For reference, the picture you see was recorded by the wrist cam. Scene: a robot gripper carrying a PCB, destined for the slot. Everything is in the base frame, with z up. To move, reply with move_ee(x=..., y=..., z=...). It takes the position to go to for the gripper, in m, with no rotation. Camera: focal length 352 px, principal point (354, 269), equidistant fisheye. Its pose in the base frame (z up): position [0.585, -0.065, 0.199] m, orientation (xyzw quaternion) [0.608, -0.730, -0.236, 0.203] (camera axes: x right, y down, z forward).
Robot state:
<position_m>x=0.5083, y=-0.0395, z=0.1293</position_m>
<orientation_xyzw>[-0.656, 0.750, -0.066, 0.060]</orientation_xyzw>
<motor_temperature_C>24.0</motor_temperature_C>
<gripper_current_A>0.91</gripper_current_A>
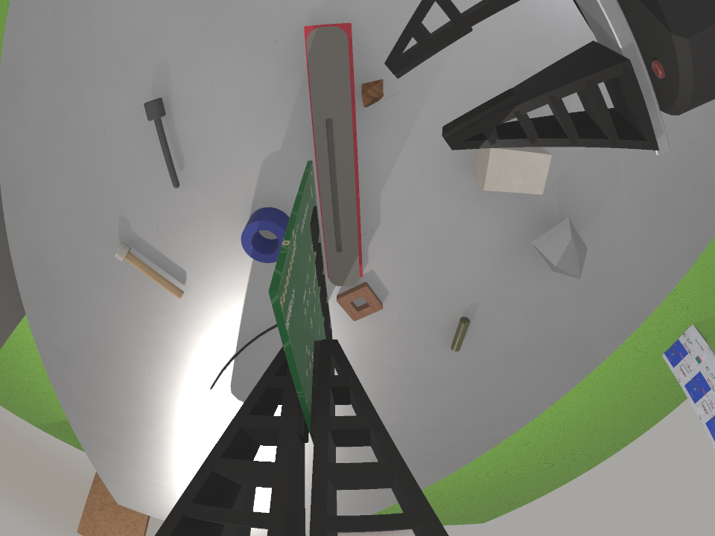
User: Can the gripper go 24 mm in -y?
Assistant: move_ee(x=0.5083, y=-0.0635, z=0.1293)
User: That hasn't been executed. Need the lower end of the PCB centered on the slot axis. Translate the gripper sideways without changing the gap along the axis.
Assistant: move_ee(x=0.5068, y=-0.0416, z=0.1293)
